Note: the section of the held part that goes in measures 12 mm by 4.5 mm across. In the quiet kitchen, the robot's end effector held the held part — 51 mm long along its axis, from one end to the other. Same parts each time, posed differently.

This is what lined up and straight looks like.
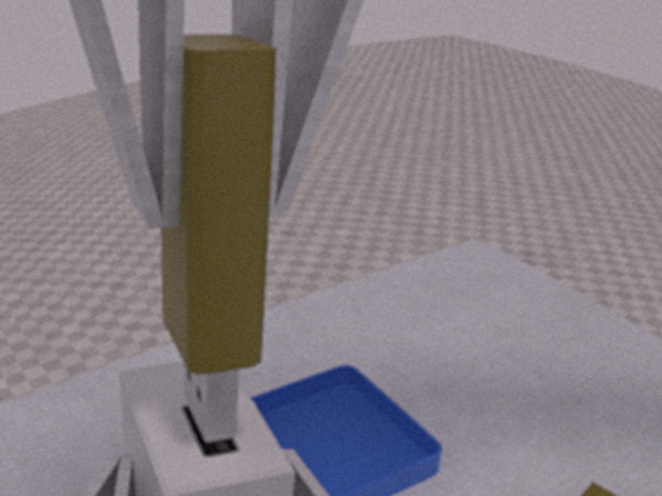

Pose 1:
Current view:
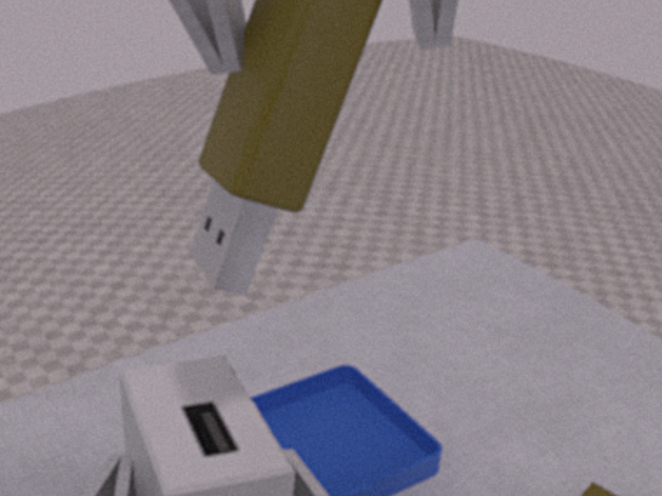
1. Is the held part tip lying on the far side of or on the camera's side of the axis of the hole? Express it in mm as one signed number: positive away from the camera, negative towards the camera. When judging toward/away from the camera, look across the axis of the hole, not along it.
2.1

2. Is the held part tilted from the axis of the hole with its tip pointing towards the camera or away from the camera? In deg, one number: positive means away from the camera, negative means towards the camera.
-7.5

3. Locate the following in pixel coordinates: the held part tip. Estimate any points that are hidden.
(215, 274)

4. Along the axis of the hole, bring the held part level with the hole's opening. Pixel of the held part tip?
(213, 419)

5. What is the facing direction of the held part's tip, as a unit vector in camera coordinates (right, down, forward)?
[-0.33, 0.85, 0.40]

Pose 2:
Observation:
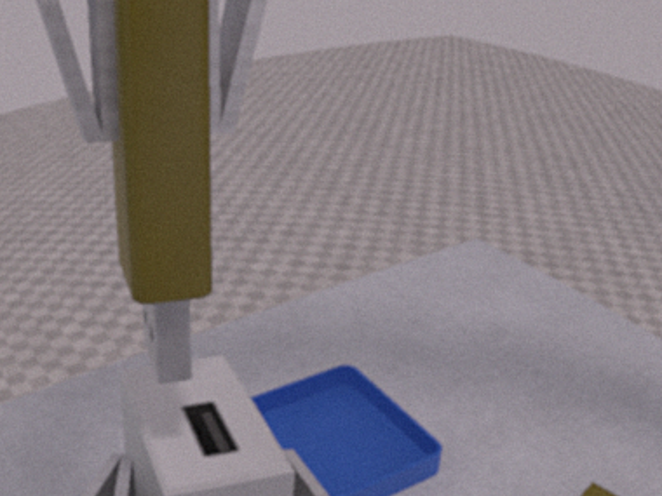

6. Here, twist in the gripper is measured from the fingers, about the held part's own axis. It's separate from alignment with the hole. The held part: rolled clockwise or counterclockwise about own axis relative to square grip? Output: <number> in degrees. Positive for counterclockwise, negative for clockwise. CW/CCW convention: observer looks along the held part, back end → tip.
0.0

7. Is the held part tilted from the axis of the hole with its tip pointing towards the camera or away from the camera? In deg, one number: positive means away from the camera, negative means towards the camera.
-3.0

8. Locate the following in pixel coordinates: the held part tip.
(167, 361)

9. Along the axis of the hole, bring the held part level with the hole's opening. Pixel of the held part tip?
(169, 427)

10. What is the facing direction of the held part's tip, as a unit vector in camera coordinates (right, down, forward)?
[0.00, 0.86, 0.50]
